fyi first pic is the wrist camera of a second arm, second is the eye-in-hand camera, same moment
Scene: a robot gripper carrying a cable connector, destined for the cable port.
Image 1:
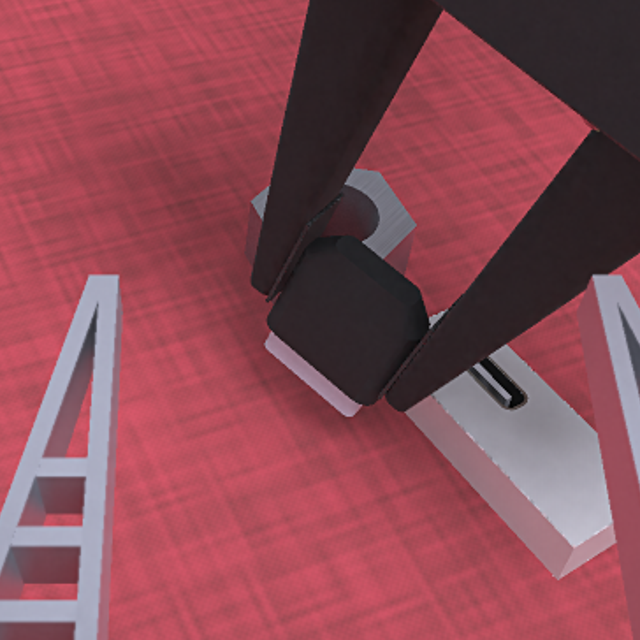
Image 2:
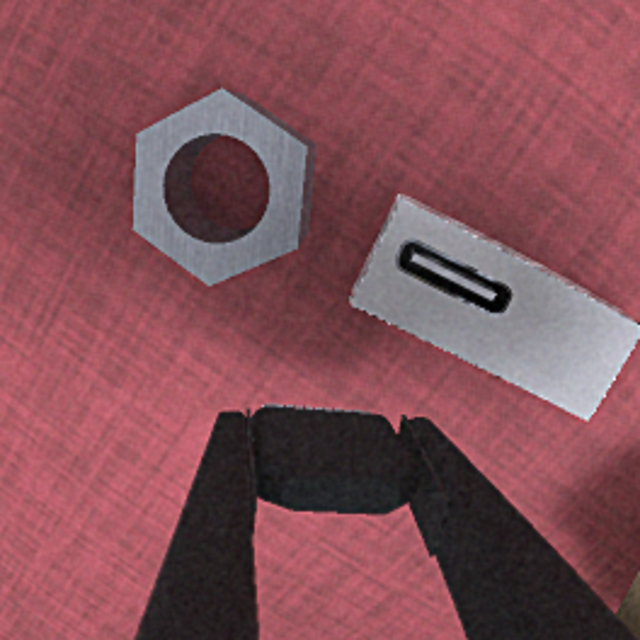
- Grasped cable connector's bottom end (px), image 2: (316, 418)
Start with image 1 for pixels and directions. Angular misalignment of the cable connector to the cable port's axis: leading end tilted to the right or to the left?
Left
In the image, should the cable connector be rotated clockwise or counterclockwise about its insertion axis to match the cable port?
clockwise
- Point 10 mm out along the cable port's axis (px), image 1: (489, 340)
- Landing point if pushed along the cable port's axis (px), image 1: (307, 396)
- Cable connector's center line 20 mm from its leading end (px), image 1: (344, 324)
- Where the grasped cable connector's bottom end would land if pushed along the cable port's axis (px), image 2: (320, 404)
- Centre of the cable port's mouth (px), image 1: (480, 366)
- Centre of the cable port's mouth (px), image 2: (454, 278)
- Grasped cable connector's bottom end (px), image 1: (311, 376)
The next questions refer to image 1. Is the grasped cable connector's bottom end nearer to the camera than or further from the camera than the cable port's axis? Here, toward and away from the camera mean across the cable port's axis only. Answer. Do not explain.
Nearer
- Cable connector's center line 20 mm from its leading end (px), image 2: (327, 453)
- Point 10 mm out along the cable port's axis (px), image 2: (459, 289)
